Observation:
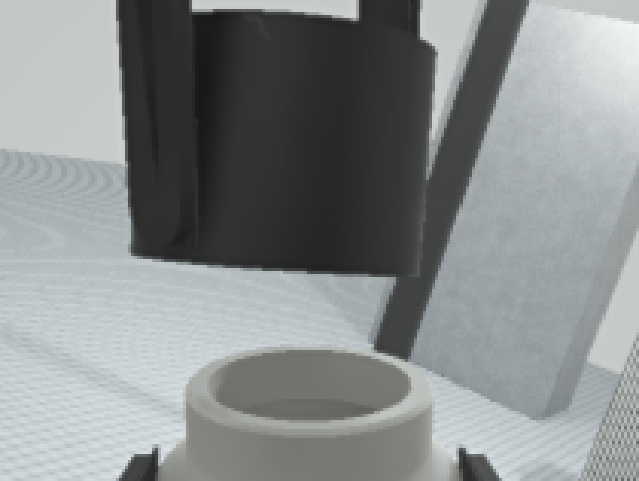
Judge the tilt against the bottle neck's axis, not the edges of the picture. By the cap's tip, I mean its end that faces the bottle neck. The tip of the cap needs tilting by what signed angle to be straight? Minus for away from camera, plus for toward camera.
-11°
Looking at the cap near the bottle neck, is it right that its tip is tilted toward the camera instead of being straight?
Yes
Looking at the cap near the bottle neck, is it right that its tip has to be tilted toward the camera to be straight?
No
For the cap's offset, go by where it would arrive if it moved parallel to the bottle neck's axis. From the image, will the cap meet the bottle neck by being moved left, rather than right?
No
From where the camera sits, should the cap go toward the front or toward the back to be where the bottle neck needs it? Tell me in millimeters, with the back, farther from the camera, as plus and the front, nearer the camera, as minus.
-4.1 mm
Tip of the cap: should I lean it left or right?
Right.
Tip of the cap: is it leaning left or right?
Left.
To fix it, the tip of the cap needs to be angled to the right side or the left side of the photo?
It needs to be angled to the right side.
